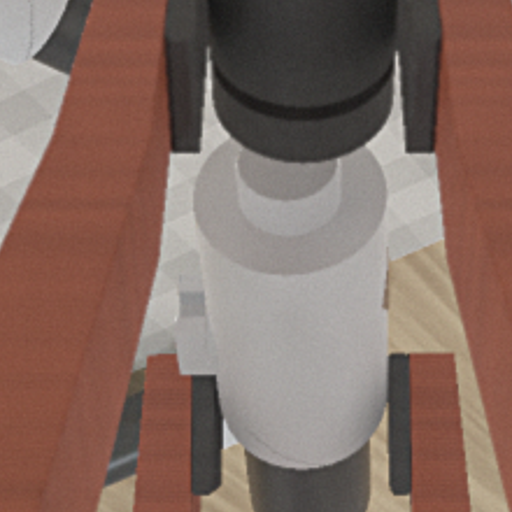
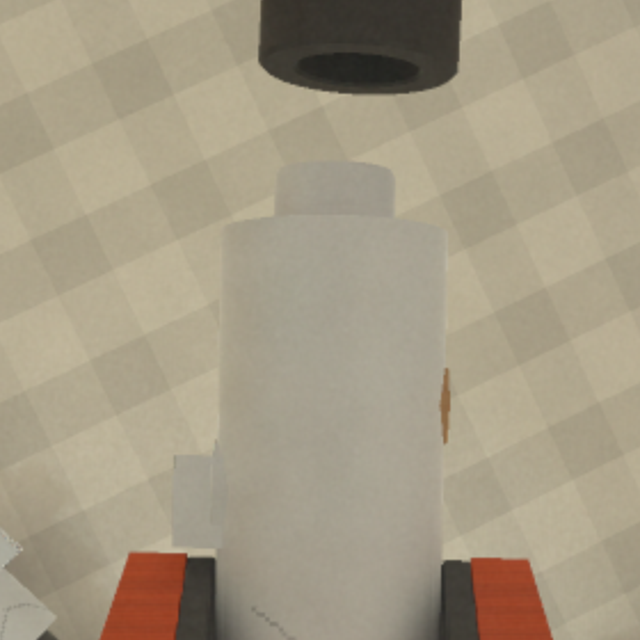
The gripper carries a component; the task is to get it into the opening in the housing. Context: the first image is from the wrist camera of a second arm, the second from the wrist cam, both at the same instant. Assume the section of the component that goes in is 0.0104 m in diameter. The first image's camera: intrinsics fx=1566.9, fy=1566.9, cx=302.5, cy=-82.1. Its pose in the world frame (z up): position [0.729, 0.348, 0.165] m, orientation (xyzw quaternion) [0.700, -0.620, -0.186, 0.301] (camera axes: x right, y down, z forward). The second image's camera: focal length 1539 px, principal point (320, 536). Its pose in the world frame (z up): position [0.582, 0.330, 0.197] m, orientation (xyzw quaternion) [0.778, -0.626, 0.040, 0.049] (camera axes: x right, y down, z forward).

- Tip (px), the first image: (287, 160)
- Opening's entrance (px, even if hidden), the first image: (302, 94)
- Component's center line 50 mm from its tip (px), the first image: (306, 425)
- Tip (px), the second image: (335, 172)
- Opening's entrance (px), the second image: (357, 70)
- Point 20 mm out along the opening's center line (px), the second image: (345, 304)
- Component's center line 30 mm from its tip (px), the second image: (329, 521)
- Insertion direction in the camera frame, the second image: [0.05, -1.00, -0.04]
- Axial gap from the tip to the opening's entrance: 8.9 mm
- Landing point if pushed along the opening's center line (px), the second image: (340, 67)
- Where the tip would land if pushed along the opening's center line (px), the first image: (287, 100)
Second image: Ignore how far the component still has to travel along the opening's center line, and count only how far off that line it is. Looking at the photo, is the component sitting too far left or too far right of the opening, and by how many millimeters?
Too far left, 1.5 mm
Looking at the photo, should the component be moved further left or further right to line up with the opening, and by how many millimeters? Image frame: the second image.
Further right, 1.5 mm
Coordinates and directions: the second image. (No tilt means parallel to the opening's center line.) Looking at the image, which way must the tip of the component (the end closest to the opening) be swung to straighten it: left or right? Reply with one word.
right
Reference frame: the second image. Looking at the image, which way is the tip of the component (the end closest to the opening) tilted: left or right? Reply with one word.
left
